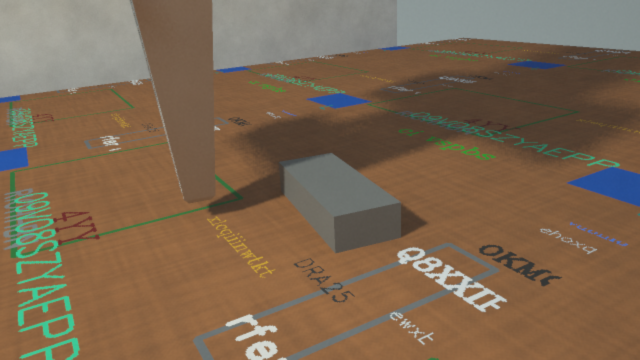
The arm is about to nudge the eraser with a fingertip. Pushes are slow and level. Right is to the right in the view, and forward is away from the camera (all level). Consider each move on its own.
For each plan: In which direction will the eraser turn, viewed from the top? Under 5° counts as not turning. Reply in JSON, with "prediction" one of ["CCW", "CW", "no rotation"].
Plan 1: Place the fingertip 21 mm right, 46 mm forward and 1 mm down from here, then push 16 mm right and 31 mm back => {"prediction": "no rotation"}
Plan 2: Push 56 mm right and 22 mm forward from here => {"prediction": "CW"}
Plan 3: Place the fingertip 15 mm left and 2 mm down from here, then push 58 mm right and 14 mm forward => {"prediction": "CW"}
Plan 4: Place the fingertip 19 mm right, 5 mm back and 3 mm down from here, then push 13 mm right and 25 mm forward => {"prediction": "CW"}
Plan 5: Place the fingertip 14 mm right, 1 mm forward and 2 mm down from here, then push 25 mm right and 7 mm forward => {"prediction": "CW"}
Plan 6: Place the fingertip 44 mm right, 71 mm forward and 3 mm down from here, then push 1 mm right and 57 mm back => {"prediction": "no rotation"}
